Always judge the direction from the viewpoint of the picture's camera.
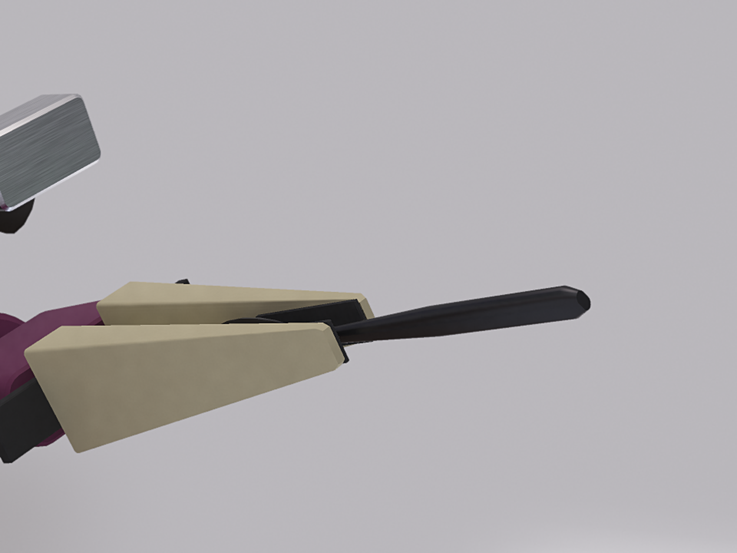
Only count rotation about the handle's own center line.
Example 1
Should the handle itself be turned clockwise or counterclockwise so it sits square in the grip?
Clockwise
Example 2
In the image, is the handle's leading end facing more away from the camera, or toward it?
Toward
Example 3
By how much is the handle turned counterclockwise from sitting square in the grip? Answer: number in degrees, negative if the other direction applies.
28
